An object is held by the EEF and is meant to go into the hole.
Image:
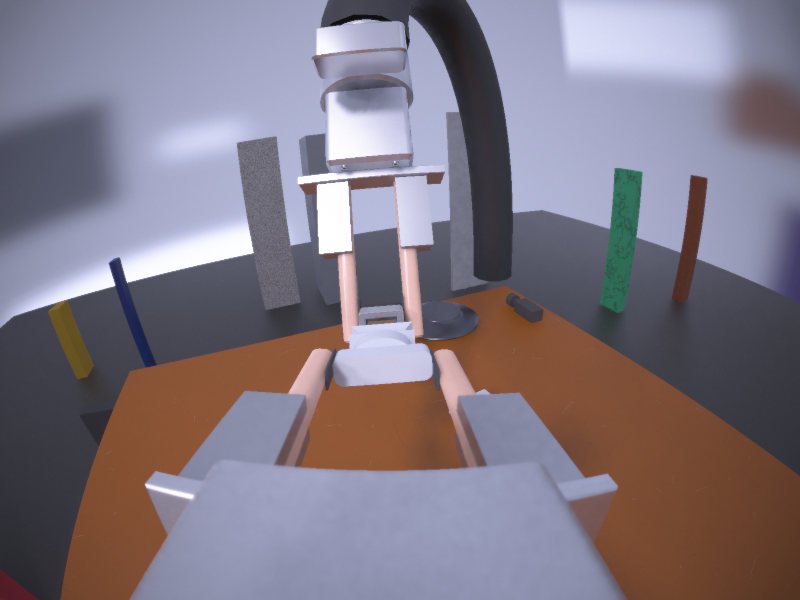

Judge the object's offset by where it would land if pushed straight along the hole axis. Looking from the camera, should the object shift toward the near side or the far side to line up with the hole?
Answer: Far side

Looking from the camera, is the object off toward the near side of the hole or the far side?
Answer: Near side
